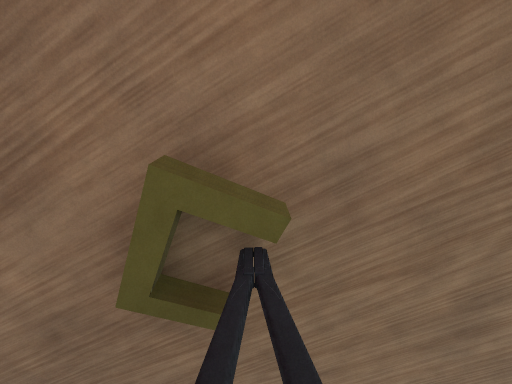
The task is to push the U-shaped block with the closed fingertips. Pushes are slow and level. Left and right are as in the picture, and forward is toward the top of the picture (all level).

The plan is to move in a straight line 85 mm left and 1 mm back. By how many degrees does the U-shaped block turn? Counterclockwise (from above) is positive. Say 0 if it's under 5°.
0
